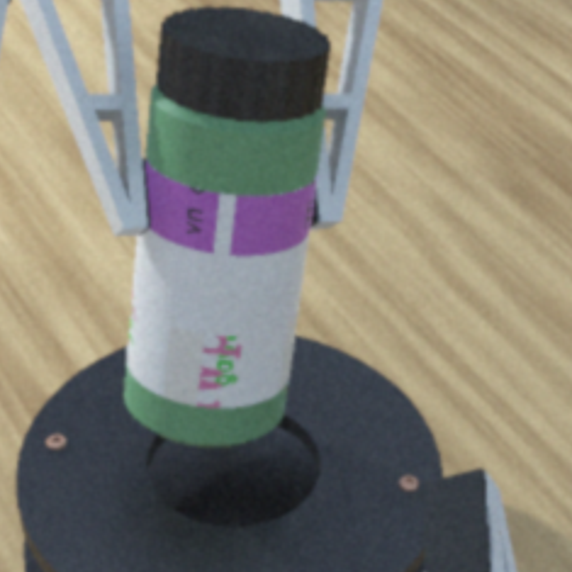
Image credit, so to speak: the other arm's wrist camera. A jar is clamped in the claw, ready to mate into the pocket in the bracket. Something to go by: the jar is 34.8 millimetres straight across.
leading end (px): [203, 408]
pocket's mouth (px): [233, 461]
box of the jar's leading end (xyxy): [133, 372, 273, 447]
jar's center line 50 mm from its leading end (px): [227, 199]
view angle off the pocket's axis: 44.5 deg
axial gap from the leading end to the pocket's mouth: 13.6 mm
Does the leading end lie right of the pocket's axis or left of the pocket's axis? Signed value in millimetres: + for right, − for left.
-6.8
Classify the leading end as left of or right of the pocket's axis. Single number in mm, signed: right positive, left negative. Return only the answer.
-6.8
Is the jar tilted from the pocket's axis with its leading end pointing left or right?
left
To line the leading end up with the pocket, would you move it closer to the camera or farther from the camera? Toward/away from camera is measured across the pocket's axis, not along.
closer
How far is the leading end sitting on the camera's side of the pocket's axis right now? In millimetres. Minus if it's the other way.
-2.9
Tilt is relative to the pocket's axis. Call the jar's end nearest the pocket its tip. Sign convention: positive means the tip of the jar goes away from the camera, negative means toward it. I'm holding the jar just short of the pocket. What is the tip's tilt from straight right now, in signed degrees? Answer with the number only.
-11.8
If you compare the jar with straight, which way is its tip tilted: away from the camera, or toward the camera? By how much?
Toward the camera, 11.8 degrees
